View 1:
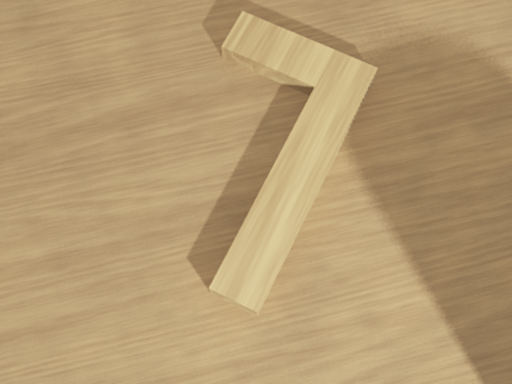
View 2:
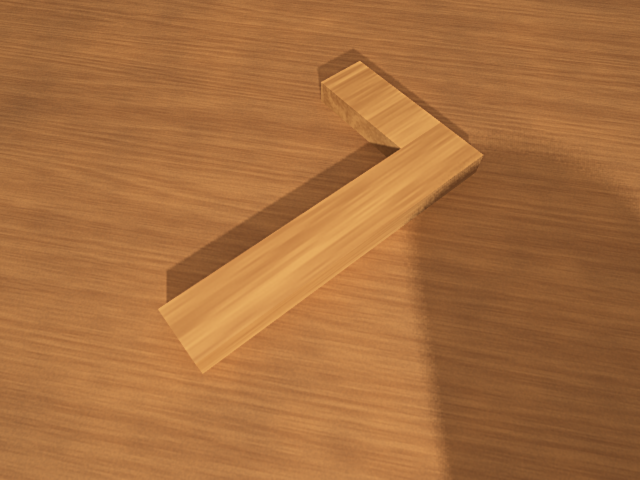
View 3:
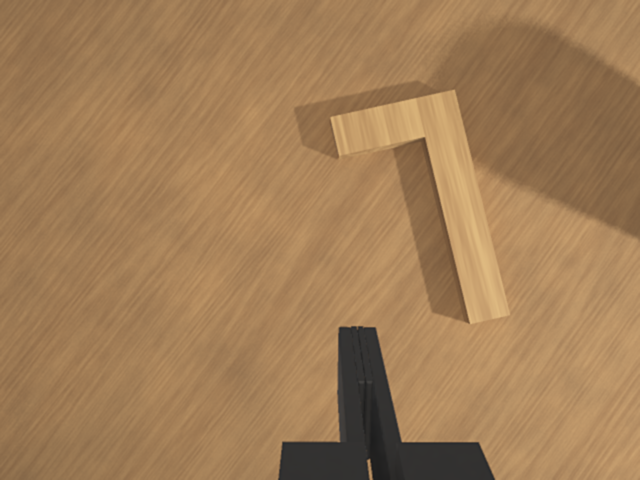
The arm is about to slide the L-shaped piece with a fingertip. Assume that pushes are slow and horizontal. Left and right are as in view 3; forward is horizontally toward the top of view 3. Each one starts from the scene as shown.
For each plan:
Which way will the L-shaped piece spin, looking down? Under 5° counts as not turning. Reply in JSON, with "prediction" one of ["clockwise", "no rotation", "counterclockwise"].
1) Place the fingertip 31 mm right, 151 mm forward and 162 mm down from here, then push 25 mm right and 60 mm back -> {"prediction": "no rotation"}
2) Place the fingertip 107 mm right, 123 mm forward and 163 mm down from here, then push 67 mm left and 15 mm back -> {"prediction": "counterclockwise"}
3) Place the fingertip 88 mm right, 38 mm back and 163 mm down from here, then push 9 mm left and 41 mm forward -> {"prediction": "no rotation"}
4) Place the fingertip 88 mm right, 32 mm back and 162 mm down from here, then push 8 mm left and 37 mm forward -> {"prediction": "no rotation"}
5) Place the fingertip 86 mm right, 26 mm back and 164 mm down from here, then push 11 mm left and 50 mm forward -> {"prediction": "no rotation"}
